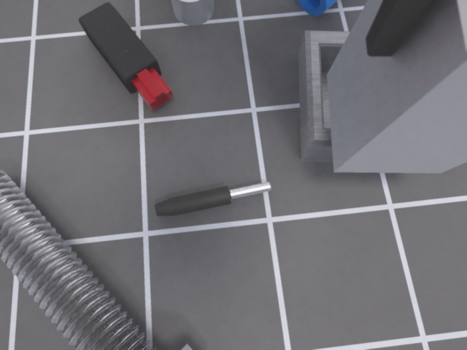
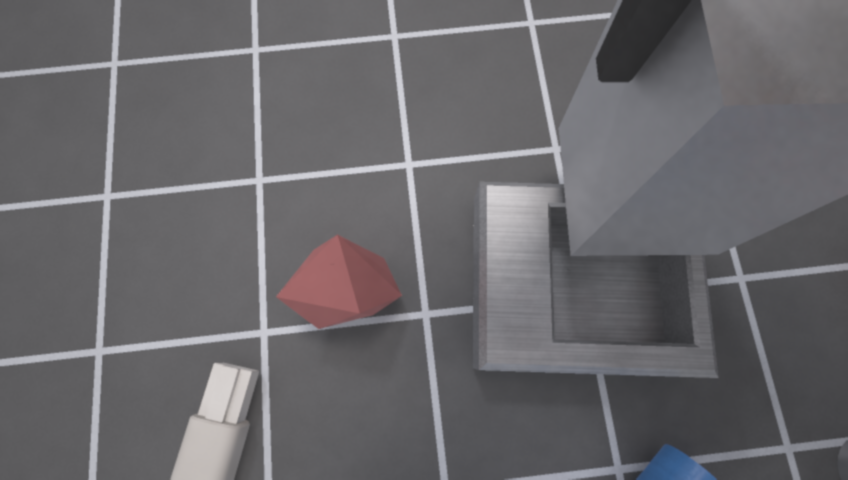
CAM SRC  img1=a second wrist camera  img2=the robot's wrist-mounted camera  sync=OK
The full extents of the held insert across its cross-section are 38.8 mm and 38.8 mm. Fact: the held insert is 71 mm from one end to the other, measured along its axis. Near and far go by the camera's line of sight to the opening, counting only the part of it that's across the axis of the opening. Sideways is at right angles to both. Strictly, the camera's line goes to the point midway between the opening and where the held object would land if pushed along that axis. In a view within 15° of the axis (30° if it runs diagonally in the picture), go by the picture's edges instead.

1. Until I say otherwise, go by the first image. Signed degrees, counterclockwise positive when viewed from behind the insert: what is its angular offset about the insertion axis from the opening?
+1.8
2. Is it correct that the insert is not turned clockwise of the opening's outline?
Yes
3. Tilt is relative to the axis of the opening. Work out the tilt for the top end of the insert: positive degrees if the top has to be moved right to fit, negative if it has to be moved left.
-3.6°
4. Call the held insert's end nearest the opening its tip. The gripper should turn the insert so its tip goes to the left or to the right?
So the tip goes to the right.
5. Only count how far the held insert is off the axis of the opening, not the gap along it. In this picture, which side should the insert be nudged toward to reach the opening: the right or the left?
It should be nudged toward the left.
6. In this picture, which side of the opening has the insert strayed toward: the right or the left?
It has strayed toward the right.
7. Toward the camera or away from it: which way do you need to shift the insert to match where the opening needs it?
Away
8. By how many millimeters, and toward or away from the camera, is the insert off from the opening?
18.3 mm toward the camera.
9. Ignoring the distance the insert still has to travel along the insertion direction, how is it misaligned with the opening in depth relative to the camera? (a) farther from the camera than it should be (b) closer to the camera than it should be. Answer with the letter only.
b
